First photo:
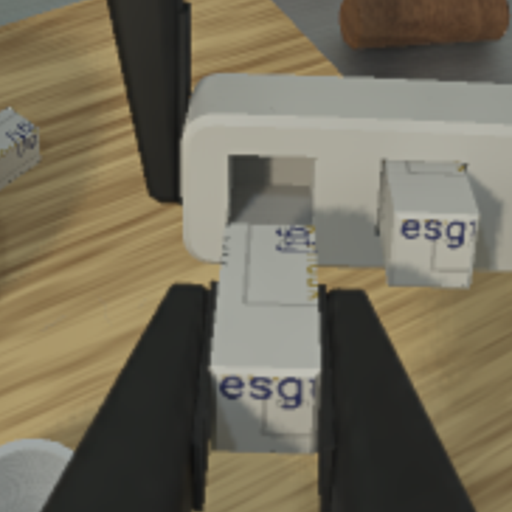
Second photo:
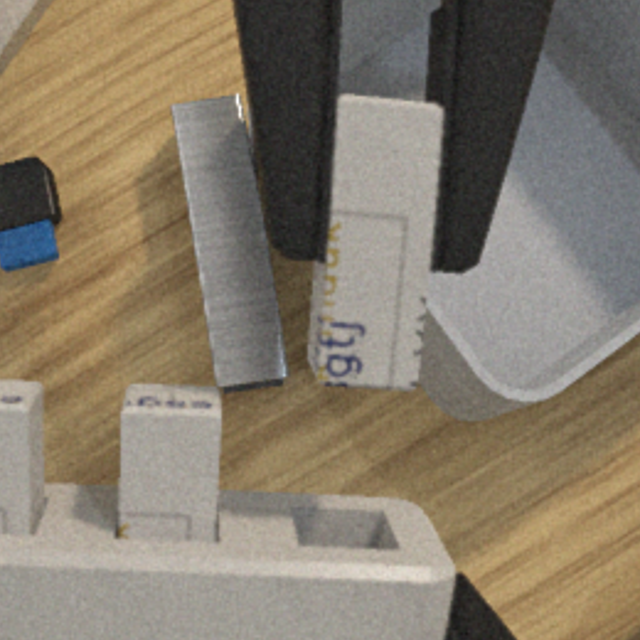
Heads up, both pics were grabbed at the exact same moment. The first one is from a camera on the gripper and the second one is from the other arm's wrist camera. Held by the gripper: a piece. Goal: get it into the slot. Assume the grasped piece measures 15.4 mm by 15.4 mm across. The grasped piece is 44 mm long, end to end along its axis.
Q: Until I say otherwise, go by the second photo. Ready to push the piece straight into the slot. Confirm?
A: Yes. It's lined up and straight, so push it straight in.
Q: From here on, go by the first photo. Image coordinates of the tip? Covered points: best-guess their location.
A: (268, 261)
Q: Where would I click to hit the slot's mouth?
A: (270, 195)
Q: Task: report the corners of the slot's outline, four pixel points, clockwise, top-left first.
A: (227, 154), (315, 157), (312, 234), (226, 232)
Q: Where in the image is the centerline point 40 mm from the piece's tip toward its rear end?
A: (264, 397)
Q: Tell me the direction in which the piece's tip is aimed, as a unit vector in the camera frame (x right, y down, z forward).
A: [0.01, -0.51, 0.86]
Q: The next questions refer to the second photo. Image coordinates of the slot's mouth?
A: (343, 527)
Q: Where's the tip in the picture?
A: (359, 377)
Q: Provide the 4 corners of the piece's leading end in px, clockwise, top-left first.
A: (312, 364), (392, 370), (409, 391), (322, 385)
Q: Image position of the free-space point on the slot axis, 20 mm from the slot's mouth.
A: (355, 414)
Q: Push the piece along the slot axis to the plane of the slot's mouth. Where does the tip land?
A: (343, 527)
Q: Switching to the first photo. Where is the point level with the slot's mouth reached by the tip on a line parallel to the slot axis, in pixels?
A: (270, 195)
